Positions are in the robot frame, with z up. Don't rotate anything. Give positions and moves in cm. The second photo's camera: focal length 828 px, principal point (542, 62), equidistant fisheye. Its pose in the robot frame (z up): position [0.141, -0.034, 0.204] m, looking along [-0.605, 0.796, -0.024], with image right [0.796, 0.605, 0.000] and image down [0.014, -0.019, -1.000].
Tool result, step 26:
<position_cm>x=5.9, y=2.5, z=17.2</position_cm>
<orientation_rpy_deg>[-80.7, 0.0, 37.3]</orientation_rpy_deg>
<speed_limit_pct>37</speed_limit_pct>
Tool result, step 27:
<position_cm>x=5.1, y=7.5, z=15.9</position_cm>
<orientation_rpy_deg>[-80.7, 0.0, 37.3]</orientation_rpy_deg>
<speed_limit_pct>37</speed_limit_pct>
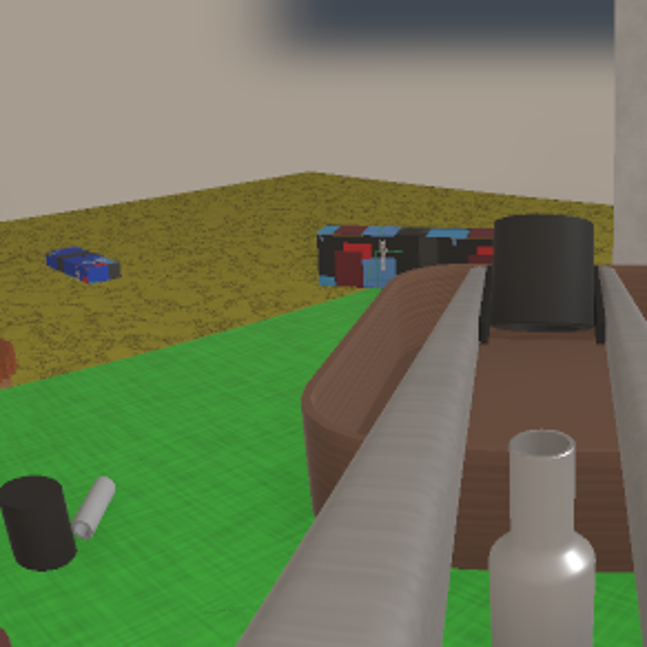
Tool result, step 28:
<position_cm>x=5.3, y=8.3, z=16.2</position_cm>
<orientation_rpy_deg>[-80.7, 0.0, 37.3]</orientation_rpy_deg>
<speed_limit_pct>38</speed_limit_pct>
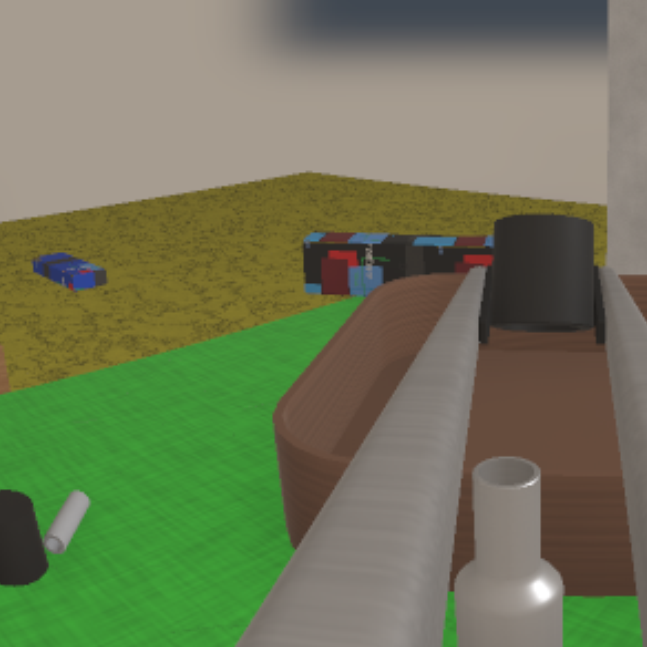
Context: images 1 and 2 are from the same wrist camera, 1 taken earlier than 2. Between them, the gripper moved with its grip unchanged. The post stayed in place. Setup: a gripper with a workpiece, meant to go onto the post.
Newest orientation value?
[-80.7, 0.0, 37.3]

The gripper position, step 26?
x=5.9, y=2.5, z=17.2

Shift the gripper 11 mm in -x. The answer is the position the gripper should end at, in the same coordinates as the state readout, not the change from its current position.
x=4.2, y=8.3, z=16.2
